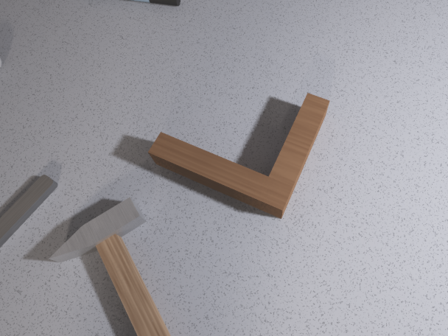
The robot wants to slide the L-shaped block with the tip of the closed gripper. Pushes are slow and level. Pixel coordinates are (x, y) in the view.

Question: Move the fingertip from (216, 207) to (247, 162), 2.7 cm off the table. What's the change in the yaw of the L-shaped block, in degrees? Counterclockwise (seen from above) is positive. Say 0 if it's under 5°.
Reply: 0
